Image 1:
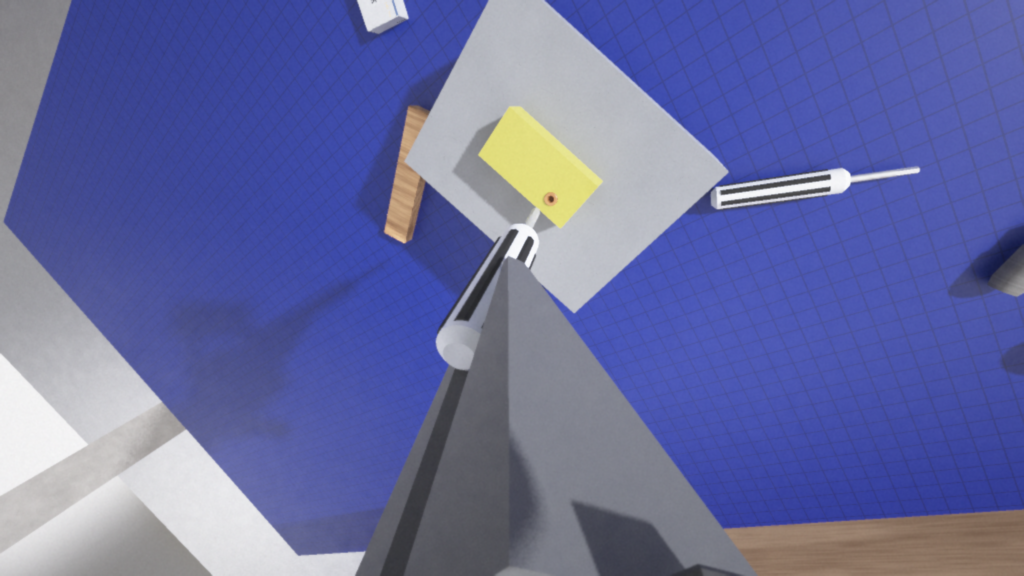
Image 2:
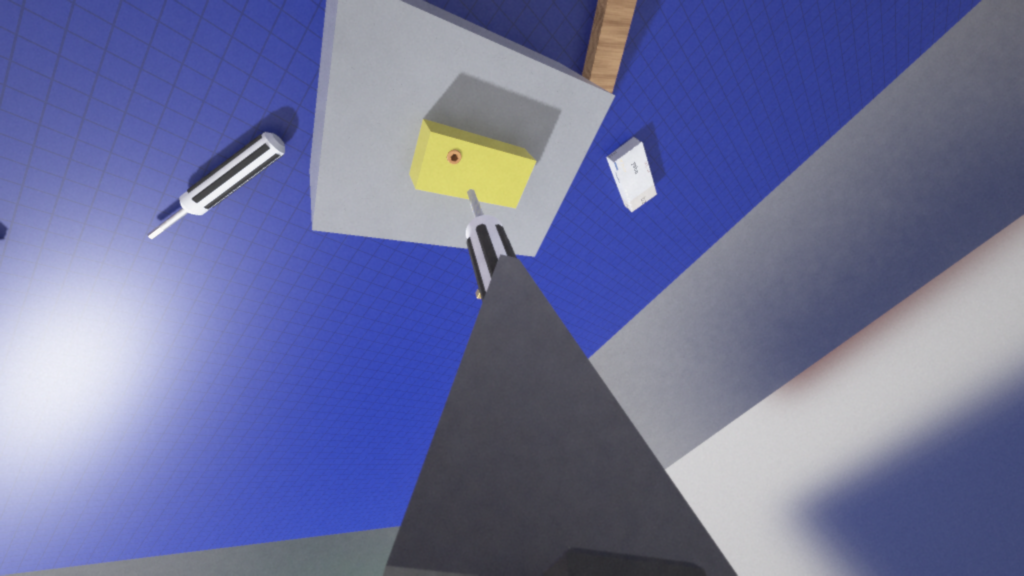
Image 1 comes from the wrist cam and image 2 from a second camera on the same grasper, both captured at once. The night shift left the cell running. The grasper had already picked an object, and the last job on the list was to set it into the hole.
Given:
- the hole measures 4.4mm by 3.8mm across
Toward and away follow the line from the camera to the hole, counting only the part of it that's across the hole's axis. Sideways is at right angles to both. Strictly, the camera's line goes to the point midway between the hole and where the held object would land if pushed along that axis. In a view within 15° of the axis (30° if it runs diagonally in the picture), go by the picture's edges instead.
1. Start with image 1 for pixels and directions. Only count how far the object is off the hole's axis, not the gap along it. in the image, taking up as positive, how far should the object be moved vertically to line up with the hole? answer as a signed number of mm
-1.3 mm

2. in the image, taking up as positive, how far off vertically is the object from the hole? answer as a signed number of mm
+1.3 mm

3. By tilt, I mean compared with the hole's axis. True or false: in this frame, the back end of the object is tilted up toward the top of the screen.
False

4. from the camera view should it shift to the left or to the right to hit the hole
to the left

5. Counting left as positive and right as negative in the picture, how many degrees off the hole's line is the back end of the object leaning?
-7°
